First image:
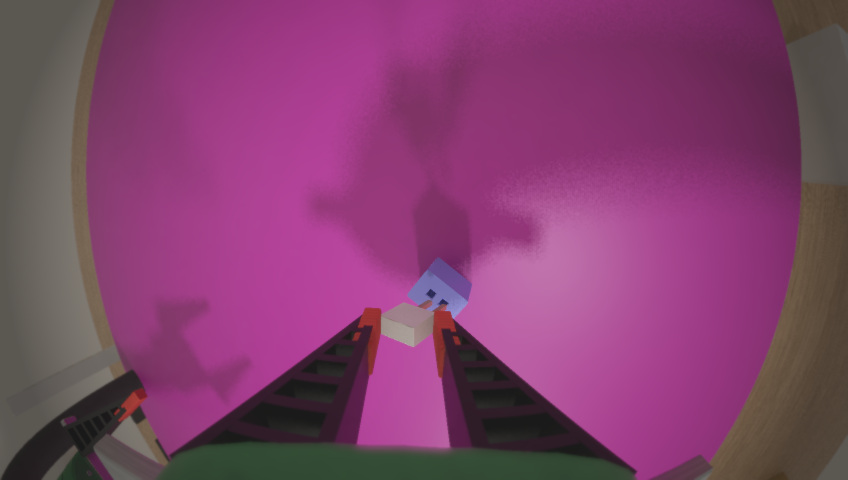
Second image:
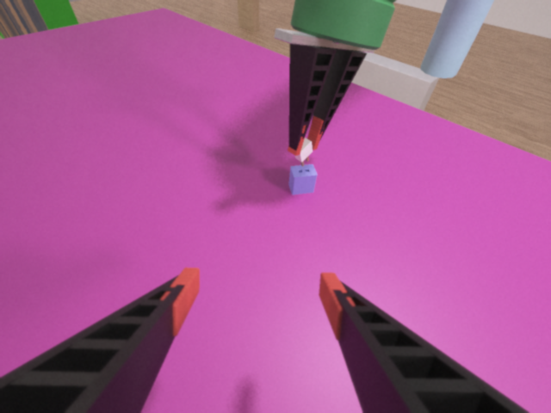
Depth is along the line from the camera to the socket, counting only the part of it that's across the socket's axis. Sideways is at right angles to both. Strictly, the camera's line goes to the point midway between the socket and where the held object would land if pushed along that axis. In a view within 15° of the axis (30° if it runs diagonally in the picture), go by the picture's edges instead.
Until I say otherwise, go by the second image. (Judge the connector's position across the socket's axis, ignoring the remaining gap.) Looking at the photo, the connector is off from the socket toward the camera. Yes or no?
No
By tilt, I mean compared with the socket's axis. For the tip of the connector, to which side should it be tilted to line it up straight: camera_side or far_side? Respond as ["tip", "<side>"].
["tip", "camera_side"]
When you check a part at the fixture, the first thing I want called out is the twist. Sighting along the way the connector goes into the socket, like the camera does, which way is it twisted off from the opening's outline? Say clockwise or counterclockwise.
counterclockwise
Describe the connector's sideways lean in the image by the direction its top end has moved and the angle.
Left, 10°
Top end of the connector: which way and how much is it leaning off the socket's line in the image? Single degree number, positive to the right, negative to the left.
-10°
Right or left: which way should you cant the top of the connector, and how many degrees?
Right, 10 degrees
